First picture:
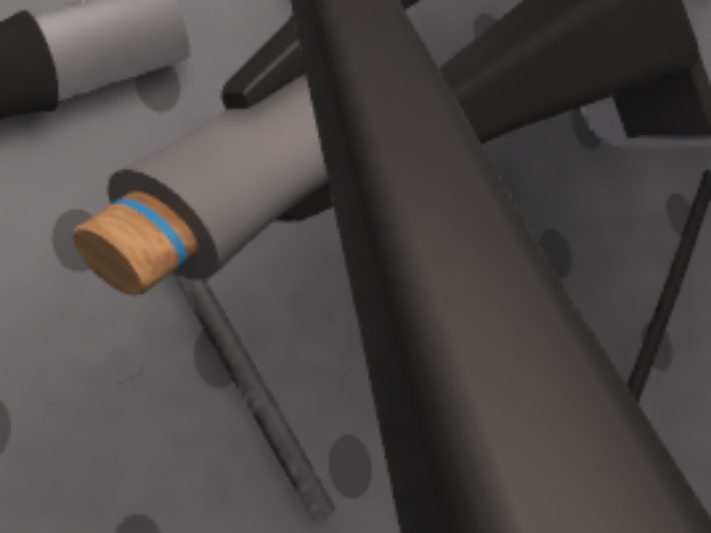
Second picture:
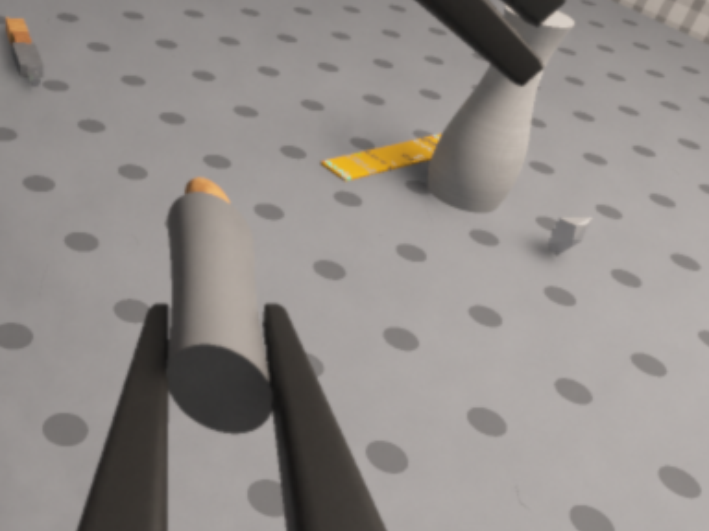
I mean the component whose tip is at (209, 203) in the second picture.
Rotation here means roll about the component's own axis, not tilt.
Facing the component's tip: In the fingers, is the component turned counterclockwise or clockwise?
clockwise
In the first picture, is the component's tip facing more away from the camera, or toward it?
toward
